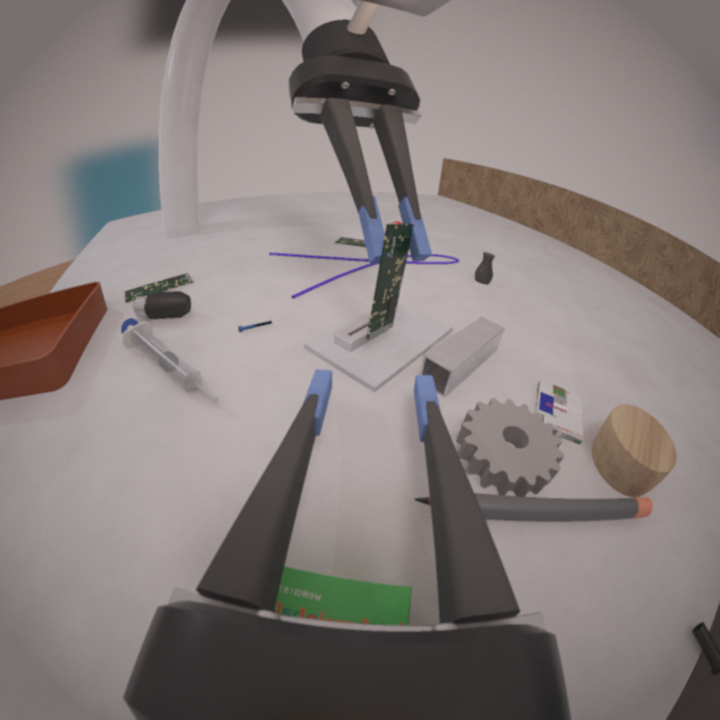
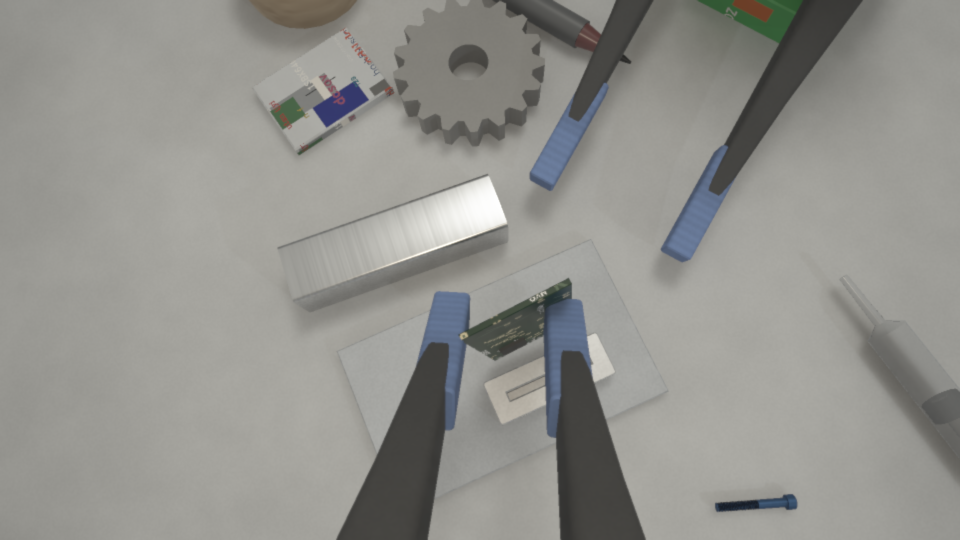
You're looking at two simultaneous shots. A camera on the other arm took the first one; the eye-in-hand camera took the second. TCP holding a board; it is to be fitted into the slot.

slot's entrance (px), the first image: (363, 326)
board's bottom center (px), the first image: (380, 332)
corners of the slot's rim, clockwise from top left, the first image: (347, 333), (375, 318), (378, 320), (350, 335)
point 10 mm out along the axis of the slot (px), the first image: (364, 313)
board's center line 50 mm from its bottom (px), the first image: (395, 255)
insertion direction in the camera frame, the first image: [-0.08, 0.80, 0.60]
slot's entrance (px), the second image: (549, 378)
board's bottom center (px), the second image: (531, 339)
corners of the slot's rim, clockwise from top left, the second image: (506, 392), (587, 355), (591, 363), (510, 400)
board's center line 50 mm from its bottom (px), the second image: (520, 320)
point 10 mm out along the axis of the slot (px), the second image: (551, 375)
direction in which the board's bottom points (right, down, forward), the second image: [0.13, 0.20, 0.97]
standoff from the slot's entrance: 1.5 mm
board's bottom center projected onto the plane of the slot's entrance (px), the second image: (531, 340)
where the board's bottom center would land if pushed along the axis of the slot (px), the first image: (379, 334)
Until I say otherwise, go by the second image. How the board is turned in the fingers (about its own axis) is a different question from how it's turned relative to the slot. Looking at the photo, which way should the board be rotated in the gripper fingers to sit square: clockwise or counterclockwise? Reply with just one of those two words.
clockwise
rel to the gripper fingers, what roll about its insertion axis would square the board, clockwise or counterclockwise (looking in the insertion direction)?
clockwise
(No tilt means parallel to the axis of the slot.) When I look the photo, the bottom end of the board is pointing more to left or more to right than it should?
right
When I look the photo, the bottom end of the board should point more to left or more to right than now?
left
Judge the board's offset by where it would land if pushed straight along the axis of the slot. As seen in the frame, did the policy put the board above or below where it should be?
Above
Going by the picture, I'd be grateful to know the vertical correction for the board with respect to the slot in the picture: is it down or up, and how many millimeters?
Down, 12.2 mm
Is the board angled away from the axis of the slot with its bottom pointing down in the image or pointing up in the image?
up
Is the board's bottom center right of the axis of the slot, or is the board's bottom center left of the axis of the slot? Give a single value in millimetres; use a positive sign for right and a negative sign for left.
-5.4
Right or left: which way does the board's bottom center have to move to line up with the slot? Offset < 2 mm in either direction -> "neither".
right
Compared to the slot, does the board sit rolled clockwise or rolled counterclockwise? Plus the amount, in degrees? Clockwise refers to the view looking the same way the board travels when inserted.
counterclockwise, 2 degrees
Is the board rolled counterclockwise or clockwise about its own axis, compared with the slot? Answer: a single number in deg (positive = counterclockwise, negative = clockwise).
2
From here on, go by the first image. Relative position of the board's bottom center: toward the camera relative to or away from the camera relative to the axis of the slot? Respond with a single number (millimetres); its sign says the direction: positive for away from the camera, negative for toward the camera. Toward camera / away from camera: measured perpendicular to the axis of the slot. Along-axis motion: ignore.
-7.7
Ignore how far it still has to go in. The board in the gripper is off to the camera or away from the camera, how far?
To the camera, 7.7 mm.
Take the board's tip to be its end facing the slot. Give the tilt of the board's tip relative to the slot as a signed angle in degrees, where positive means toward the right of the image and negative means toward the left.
-3°
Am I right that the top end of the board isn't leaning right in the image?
No
